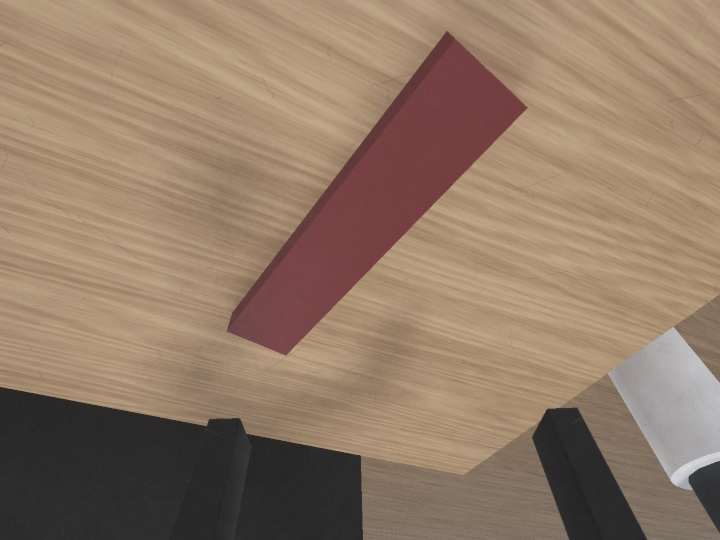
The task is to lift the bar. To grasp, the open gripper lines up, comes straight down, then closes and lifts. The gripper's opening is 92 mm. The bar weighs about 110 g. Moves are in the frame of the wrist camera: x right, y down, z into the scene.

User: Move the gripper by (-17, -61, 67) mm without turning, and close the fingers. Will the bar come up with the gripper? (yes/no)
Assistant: no
